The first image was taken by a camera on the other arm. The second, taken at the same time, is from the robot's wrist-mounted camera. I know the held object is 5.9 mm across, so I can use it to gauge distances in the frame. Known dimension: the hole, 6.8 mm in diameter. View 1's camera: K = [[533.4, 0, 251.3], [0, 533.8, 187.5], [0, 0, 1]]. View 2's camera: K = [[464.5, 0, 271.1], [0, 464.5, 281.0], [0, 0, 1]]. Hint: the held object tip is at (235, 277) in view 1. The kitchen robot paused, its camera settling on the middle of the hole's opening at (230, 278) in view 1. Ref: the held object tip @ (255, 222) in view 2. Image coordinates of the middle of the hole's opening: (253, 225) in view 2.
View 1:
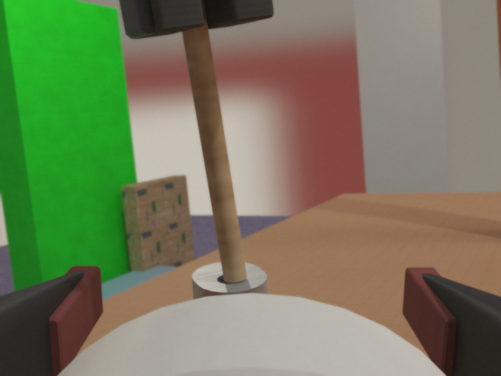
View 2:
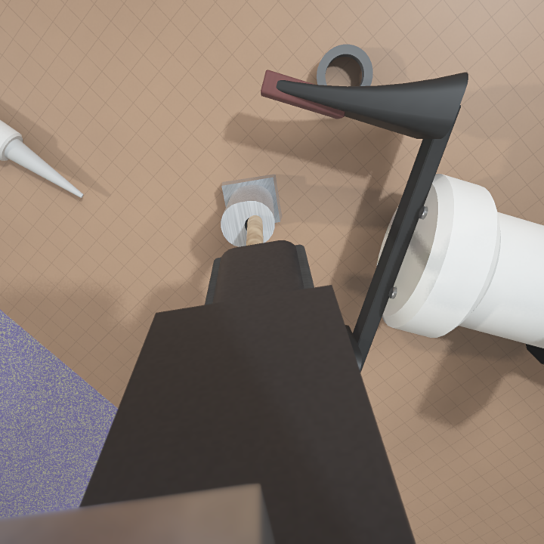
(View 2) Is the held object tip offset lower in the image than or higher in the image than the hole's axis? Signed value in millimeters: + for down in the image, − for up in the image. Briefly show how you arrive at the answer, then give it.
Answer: Tip at (255, 222), hole at (253, 225)
Gap along the axis ≈ 0.5 mm
Pushed straight in, it lands at (255, 222)
Its miss has a component of 3.0 px up in the image
Scale that way ≈ 2.5 px/mm
Offset = 3.0 / 2.5 = 1.2 mm
=> -1.2

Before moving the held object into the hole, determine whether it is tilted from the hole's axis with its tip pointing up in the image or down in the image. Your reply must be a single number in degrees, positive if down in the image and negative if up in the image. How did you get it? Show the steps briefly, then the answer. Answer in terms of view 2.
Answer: Tip at (255, 222)
20 mm back along its center line: (254, 240)
If it were straight, that would be at (253, 234)
The difference has a component of 6.0 px down in the image
At about 2.77 px/mm, that's 6.0 / 2.77 = 2.2 mm
Its tail end leans asin(2.2 / 20) = 6° that way, so its tip points up in the image
=> -6

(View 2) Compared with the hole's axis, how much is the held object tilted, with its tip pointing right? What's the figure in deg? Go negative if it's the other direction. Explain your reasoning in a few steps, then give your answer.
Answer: Tip at (255, 222)
20 mm back along its center line: (254, 240)
If it were straight, that would be at (253, 234)
The difference has a component of 1.0 px right
At about 2.84 px/mm, that's 1.0 / 2.84 = 0.4 mm
Its tail end leans asin(0.4 / 20) = 1° that way, so its tip points left
=> -1

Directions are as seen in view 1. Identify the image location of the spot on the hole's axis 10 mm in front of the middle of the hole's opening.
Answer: (228, 241)

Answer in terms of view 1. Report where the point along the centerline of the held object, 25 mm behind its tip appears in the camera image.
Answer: (220, 183)

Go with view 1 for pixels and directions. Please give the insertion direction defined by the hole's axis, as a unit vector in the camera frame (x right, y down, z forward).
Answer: [0.04, 0.97, 0.22]

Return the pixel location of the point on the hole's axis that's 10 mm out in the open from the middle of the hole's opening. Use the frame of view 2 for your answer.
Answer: (252, 231)

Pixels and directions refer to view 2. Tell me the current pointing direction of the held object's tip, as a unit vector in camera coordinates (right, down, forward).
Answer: [-0.03, -0.44, 0.90]

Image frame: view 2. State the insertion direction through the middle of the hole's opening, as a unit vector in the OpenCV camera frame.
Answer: [-0.01, -0.34, 0.94]

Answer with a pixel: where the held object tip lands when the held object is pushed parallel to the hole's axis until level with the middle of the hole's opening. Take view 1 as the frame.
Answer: (235, 279)
